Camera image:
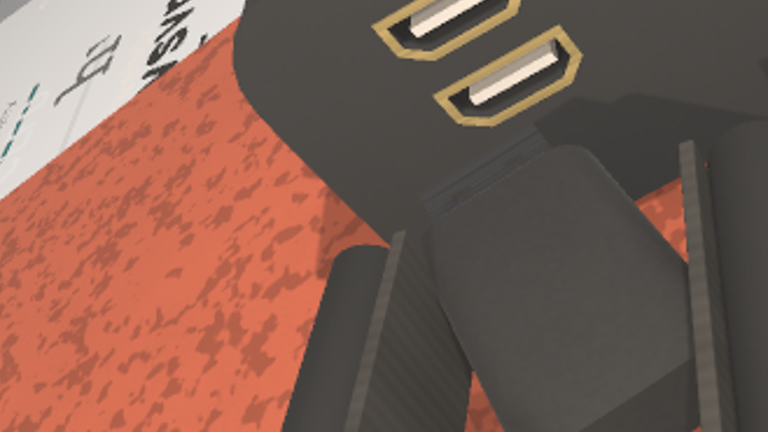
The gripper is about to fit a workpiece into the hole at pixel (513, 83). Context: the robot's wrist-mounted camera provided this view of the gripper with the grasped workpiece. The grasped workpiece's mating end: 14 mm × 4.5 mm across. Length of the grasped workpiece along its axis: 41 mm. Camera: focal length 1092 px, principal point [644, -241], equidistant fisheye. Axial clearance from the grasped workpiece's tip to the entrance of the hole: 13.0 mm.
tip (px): [485, 173]
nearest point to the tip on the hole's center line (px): [519, 155]
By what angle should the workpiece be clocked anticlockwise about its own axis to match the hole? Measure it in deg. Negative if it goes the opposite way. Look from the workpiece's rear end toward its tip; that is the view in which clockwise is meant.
7.8
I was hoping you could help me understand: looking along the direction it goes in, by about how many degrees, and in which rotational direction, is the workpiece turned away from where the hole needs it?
7.8° clockwise
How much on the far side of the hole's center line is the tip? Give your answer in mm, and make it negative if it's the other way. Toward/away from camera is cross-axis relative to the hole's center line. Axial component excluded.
2.2
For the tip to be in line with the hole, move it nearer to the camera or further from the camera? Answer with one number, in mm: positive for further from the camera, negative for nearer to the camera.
-2.2
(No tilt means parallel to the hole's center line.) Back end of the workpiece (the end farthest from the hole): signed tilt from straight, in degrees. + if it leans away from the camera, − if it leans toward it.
-10.2°
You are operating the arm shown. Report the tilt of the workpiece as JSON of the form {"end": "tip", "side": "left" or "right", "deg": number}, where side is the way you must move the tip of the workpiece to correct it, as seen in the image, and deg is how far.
{"end": "tip", "side": "right", "deg": 15.9}
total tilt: 18.8°
